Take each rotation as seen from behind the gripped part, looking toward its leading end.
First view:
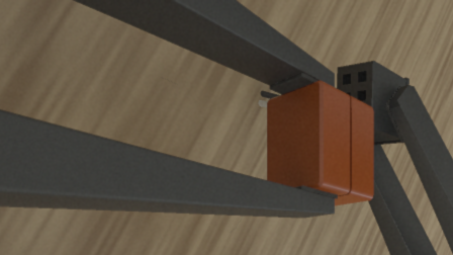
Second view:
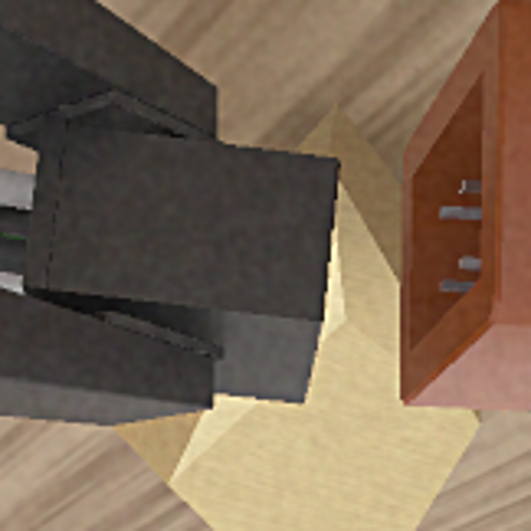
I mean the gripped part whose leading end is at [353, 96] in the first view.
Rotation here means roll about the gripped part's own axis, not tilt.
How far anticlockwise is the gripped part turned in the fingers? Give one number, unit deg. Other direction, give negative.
6.3

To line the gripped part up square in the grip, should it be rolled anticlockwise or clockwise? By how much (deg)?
Clockwise, 6.3°
